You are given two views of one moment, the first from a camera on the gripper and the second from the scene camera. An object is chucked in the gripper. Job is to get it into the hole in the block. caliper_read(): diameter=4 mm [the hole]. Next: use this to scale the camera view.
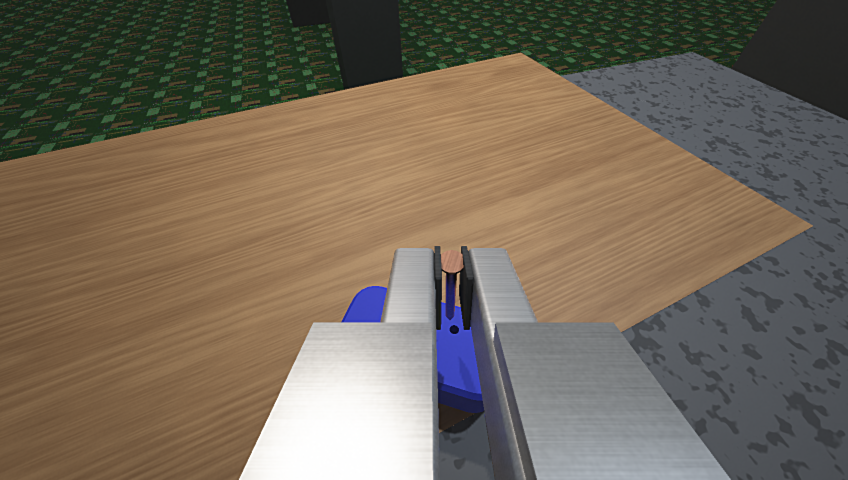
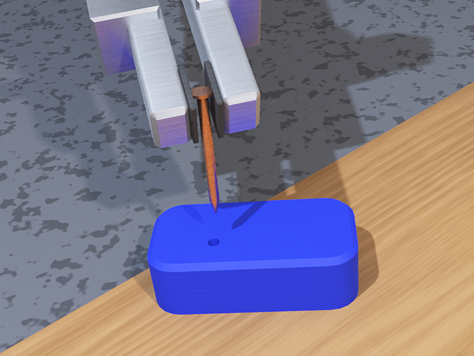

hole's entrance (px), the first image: [454, 329]
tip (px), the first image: [449, 319]
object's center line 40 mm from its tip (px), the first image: [451, 267]
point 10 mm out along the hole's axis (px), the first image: [455, 318]
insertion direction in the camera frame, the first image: [0.00, 0.64, 0.77]
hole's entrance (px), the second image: [213, 242]
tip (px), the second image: [216, 213]
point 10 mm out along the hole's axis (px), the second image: [210, 218]
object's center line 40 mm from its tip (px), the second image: [202, 100]
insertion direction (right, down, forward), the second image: [0.10, 0.82, 0.56]
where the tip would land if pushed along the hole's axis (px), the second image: [219, 238]
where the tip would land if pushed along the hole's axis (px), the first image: [448, 331]

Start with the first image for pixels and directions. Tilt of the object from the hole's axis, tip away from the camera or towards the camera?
away

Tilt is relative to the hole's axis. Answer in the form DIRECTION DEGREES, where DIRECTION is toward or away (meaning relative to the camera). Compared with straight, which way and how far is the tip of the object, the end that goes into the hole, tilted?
away 5

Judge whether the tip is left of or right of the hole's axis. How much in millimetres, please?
left, 2.2 mm

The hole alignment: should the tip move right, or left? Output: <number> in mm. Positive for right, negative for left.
2.2

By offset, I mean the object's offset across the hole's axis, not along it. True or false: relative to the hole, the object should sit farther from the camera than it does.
True

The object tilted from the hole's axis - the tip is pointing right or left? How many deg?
right, 1°

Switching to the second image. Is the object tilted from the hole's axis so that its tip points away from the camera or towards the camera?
towards

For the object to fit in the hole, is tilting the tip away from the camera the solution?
Yes
